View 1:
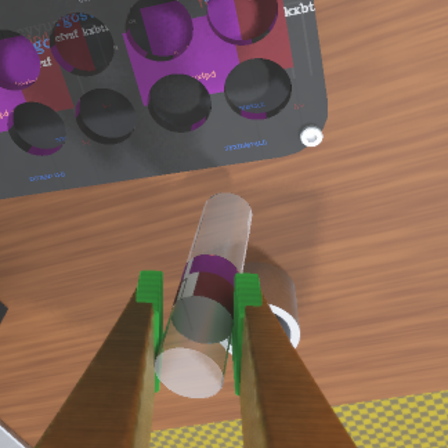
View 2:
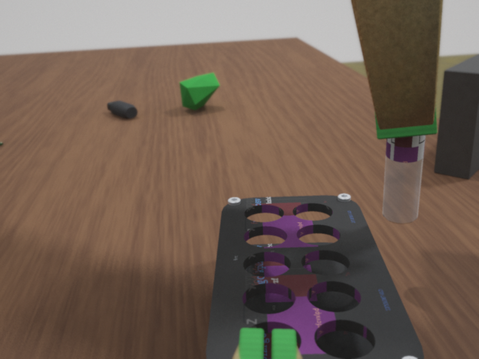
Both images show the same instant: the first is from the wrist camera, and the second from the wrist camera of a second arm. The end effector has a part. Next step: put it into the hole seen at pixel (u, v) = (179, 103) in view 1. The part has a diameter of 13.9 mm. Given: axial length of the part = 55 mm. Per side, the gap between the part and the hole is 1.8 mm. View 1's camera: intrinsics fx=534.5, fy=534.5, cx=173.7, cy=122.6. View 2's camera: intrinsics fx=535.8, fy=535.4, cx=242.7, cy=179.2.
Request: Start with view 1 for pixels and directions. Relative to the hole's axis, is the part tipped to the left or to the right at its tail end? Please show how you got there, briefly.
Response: Leading end at [228, 211]
50 mm back along its center line: [194, 351]
If it were straight, that would be at [219, 356]
The difference has a component of 25.6 px to the left
At about 4.92 px/mm, that's 25.6 / 4.92 = 5.2 mm
Its tail end leans asin(5.2 / 50) = 6° that way, so its leading end points to the right
Answer: Left

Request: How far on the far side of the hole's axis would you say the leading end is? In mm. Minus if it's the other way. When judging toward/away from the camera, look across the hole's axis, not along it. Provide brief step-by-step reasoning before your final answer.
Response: View 1: leading end at [228, 211], hole at [179, 103]
View 2: leading end at [399, 215], hole at [318, 234]
Let g be the gap along the axis, d the offset away from view 1's camera, and s the offset to the right in view 1
s ≈ 17.8 mm
In view 1 it looks 25.8 mm out along the axis: 0.43 g + 0.89 d - 0.13 s = 25.8
In view 2 it looks 8.5 mm out along the axis: 0.88 g - 0.11 d + 0.46 s = 8.5
Solving: g = 4.1 mm, d = 29.6 mm
Answer: 29.6

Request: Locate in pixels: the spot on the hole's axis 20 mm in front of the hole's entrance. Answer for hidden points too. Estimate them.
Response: [169, 138]

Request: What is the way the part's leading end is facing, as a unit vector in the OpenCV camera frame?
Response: [0.23, -0.43, 0.87]

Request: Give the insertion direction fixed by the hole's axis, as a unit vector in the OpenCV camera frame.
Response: [0.13, -0.45, 0.89]

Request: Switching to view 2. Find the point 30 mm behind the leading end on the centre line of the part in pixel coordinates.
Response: [404, 149]

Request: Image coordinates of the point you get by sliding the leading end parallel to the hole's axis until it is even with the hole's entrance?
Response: [399, 224]

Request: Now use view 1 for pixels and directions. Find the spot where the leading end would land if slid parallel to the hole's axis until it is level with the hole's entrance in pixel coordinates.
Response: [228, 203]

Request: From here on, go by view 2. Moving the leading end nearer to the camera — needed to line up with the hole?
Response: Yes
